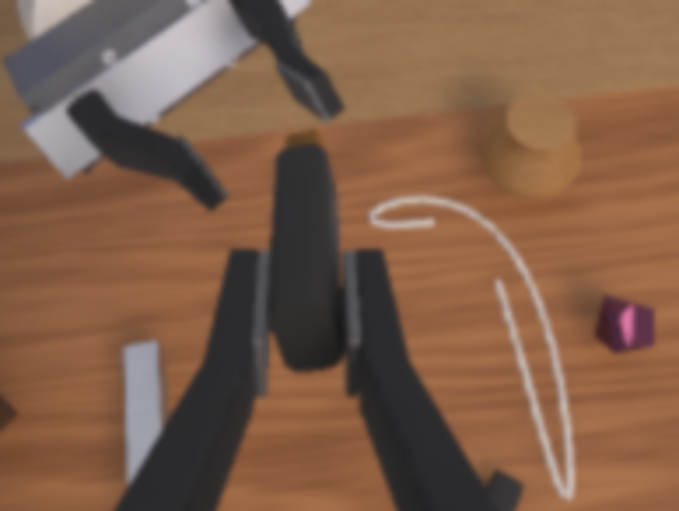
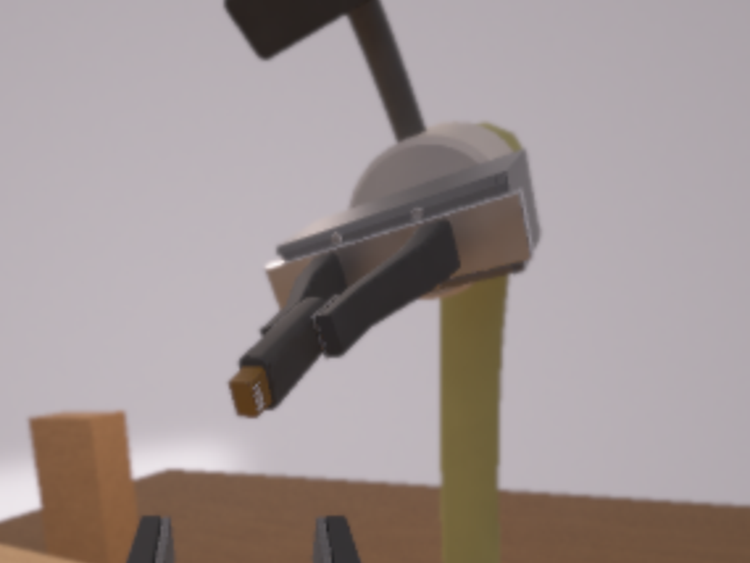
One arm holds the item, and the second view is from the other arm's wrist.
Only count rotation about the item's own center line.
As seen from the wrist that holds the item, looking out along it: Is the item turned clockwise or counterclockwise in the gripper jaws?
counterclockwise
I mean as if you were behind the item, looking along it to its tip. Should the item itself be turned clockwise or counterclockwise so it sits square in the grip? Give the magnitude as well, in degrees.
clockwise, 12 degrees
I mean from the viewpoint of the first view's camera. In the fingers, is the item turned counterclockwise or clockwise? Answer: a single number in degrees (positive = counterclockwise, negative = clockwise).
12
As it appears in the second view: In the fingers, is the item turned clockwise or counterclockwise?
clockwise
